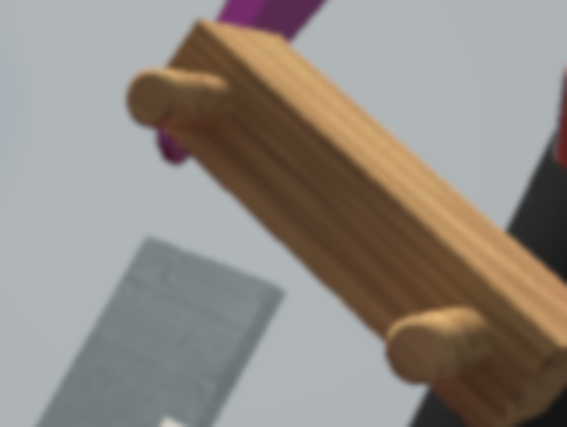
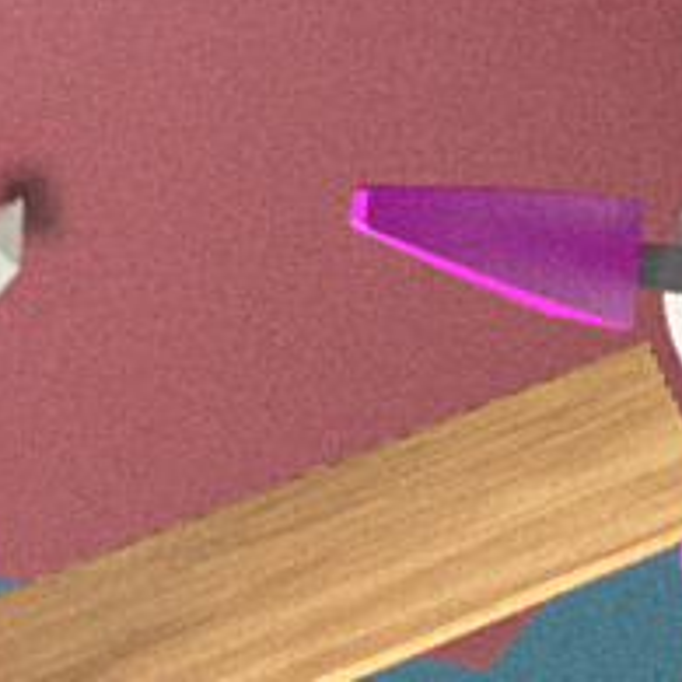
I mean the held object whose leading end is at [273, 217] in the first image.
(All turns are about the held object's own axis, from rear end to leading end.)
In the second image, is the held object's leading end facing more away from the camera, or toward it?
Away
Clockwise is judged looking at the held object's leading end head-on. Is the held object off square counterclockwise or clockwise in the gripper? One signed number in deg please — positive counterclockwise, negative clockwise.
-20
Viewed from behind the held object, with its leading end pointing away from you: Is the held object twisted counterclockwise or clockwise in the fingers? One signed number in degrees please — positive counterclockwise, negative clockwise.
20
